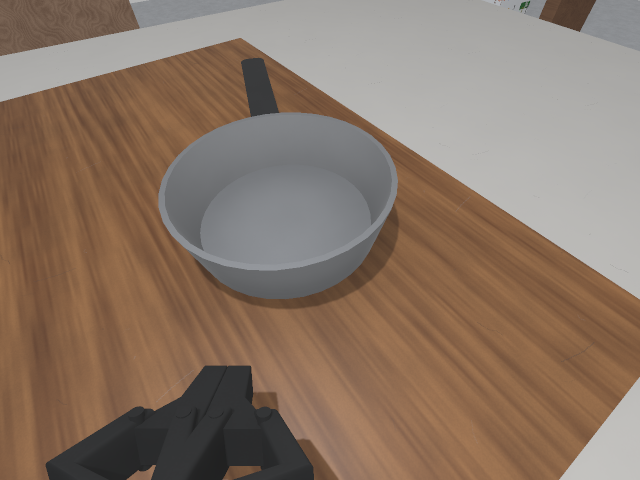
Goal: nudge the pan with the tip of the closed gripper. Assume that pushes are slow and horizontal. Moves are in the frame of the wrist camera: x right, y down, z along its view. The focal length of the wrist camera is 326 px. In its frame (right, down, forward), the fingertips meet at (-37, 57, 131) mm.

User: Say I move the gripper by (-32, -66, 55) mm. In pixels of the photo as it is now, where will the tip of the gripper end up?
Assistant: (199, 223)

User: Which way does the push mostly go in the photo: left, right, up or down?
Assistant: up

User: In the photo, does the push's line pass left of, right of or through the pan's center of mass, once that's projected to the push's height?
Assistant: Left of it

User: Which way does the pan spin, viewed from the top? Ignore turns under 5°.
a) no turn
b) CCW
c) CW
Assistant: c

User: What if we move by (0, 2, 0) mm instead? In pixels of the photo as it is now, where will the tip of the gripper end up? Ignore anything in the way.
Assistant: (229, 386)

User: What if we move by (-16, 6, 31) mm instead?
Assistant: (214, 365)

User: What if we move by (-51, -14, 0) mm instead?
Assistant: (101, 344)

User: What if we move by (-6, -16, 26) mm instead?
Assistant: (231, 323)

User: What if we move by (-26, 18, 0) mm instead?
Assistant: (164, 424)
